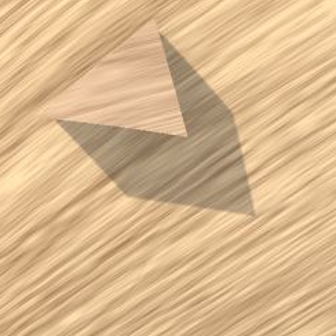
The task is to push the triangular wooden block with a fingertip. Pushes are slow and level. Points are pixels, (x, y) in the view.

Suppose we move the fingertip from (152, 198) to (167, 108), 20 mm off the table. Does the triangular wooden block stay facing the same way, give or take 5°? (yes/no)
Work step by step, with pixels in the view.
In the view, it goes mostly up.
The center of mass is at (125, 87).
The push's line passes right of the center of mass.
Pushing up, right of the center of mass, turns it counterclockwise.
Answer: no
